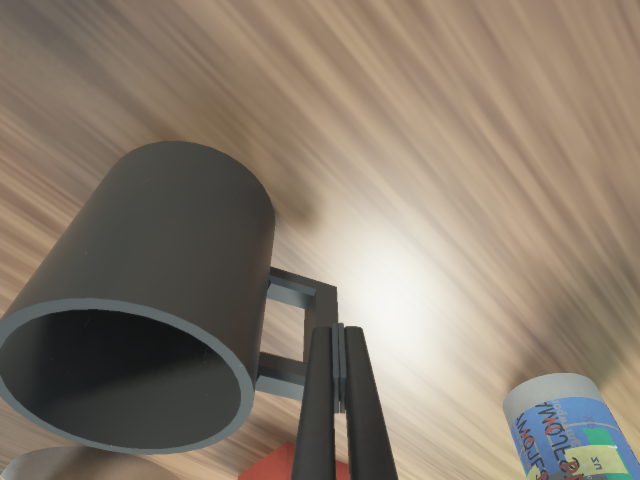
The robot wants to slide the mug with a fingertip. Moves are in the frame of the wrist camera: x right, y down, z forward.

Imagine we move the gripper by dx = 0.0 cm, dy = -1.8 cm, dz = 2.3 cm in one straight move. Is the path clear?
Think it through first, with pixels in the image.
Path of the gripper's tip: [337, 341] to [334, 269]
Height above the table: 7.3 cm to 4.5 cm
Nothing is in the way.
Answer: Yes

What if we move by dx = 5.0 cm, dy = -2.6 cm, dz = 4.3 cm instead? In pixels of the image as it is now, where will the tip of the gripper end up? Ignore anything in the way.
[470, 241]

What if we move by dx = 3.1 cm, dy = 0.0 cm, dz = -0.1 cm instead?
[454, 342]

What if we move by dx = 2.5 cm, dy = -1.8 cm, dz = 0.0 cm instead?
[431, 274]

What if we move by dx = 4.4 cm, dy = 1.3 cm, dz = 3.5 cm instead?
[463, 358]

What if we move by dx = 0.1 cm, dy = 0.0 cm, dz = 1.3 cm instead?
[338, 331]

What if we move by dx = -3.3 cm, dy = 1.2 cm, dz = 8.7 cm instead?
[256, 325]

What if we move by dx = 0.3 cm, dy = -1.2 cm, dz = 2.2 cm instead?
[344, 287]
